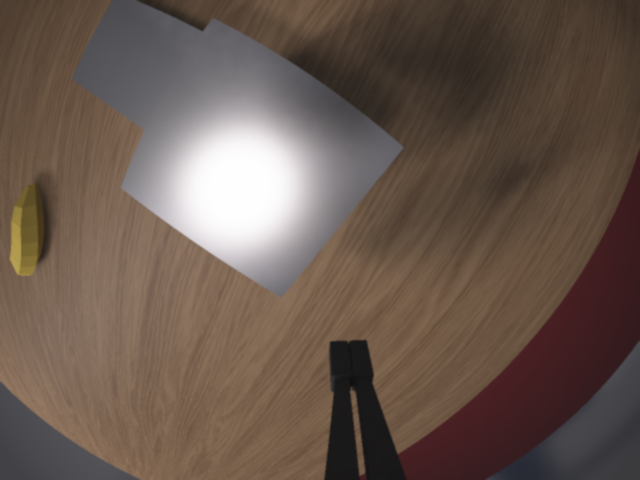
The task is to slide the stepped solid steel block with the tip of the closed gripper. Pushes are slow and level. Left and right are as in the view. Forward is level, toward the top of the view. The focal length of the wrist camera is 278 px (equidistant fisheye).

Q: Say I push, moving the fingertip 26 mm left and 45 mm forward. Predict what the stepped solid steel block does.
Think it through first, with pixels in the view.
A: The push goes from [347, 348] to [259, 227].
In the view, it goes mostly up.
The center of mass is at [224, 118]. Projected to the push's height, it's at [183, 115].
The push's line passes through the center of mass.
Pushing up, through the center of mass, slides it with almost no turn.
Answer: It slides along with almost no turn.

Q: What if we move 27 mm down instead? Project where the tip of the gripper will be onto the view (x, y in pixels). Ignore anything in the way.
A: [342, 304]

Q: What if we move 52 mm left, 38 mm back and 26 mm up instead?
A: [214, 450]

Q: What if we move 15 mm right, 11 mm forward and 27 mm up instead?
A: [416, 385]

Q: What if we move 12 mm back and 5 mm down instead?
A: [344, 360]
